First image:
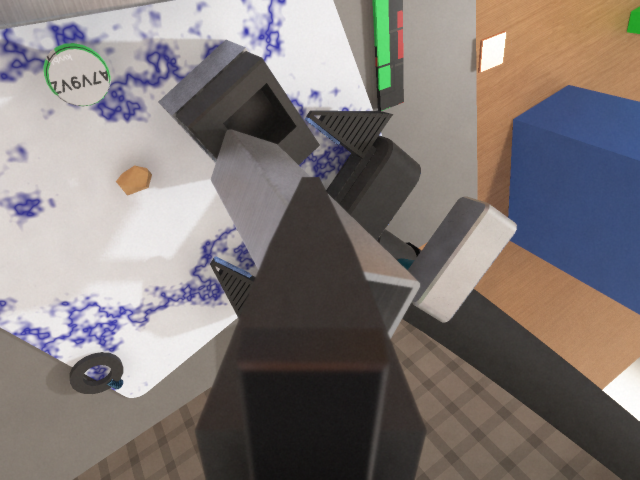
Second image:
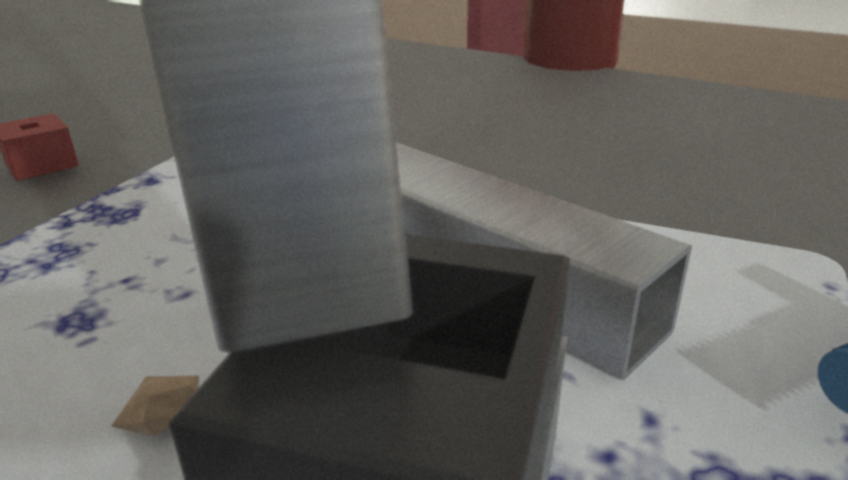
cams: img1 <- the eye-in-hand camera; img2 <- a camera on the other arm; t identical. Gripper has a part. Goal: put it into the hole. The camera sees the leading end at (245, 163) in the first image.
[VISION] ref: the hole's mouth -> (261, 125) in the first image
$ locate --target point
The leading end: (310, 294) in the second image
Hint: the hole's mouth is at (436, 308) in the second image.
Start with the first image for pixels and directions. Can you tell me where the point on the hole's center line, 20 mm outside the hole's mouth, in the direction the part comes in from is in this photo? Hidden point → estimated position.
(278, 136)
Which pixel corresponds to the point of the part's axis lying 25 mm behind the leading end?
(258, 180)
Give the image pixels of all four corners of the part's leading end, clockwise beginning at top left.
(227, 128), (279, 145), (261, 195), (209, 182)
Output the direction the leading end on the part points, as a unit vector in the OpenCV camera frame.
[-0.38, -0.49, 0.78]
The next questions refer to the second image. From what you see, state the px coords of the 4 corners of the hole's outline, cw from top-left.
(384, 254), (535, 276), (505, 379), (320, 345)
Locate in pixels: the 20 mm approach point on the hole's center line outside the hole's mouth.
(435, 206)
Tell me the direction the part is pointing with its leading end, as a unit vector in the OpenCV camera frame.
[0.08, 0.92, 0.37]
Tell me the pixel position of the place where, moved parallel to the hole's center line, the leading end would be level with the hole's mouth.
(312, 313)
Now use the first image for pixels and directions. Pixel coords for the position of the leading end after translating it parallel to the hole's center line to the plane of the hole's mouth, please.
(242, 160)
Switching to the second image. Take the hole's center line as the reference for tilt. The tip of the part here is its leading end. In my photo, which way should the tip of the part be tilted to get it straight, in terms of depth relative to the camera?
Away from the camera
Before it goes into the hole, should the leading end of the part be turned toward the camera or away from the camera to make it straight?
away
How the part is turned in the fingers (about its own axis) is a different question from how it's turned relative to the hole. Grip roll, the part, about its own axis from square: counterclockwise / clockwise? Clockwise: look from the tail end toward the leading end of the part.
clockwise
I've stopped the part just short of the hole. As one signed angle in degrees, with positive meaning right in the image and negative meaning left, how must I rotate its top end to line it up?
3.0°
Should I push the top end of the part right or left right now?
Right
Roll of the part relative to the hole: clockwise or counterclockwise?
counterclockwise
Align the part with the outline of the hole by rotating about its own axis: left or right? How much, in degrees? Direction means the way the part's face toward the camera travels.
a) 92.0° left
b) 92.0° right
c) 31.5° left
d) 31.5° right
c
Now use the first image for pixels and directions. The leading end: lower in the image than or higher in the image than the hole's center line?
lower
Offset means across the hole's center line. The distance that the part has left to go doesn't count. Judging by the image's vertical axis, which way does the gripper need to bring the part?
Up
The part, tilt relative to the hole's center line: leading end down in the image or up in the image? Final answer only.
down
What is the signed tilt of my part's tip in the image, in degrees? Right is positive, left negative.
8.2°
